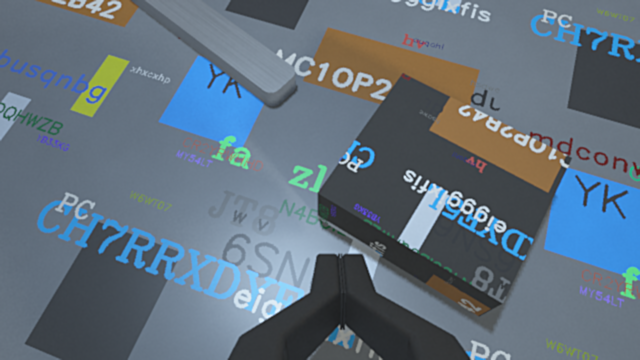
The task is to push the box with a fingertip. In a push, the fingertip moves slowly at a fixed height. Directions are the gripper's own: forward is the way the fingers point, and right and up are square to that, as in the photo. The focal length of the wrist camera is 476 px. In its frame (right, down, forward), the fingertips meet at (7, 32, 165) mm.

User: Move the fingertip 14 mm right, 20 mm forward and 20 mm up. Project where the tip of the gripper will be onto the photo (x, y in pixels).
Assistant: (377, 197)

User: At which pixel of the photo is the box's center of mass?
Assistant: (439, 189)

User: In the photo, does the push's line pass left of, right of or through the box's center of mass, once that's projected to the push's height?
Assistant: Left of it

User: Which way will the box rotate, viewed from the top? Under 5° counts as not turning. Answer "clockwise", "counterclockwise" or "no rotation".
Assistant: clockwise
